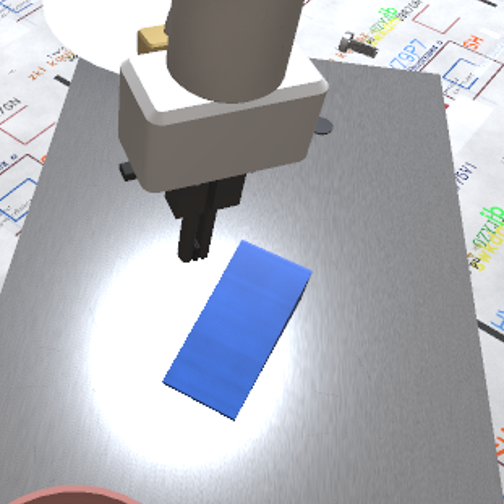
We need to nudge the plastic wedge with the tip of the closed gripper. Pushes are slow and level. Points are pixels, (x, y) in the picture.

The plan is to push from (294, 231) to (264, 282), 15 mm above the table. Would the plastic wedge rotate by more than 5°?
No.
